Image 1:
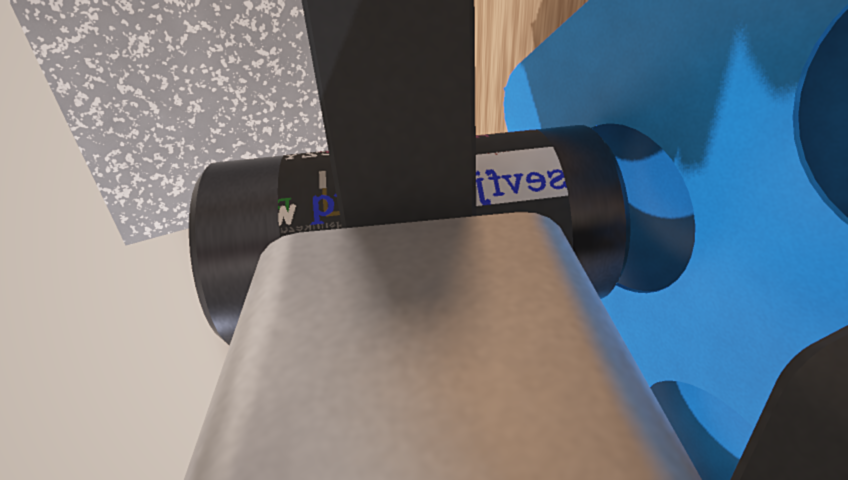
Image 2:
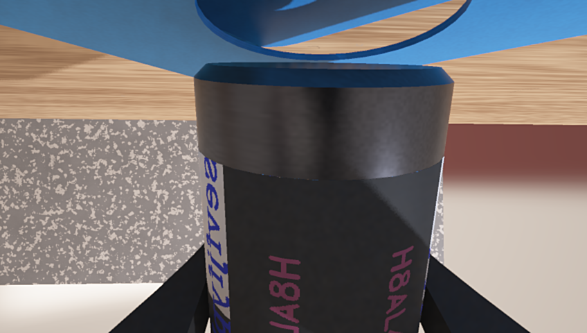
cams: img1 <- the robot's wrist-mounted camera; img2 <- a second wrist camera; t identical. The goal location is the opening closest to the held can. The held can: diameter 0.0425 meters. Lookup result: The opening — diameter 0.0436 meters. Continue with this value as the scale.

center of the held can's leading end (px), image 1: (590, 211)
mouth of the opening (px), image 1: (617, 210)
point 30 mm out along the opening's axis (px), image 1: (518, 246)
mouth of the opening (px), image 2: (329, 17)
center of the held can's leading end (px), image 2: (321, 64)
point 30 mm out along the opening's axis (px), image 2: (329, 197)
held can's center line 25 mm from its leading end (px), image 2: (316, 199)
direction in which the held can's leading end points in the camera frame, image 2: [0.01, -0.96, -0.29]
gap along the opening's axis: 7.4 mm
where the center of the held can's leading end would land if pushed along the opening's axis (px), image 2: (321, 21)
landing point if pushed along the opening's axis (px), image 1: (613, 203)
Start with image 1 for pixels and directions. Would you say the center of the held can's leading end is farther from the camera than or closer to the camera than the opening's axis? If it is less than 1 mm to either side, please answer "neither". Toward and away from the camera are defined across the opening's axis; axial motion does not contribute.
neither
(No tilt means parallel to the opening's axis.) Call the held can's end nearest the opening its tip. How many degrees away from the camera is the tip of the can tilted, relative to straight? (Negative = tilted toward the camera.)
-14.6°
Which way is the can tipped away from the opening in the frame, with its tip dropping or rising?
dropping
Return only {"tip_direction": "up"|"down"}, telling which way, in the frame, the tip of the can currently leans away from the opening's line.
{"tip_direction": "down"}
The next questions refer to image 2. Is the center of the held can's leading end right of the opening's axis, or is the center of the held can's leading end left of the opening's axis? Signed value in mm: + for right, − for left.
-1.4
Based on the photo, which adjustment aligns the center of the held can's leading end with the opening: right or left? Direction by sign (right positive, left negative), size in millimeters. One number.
1.4
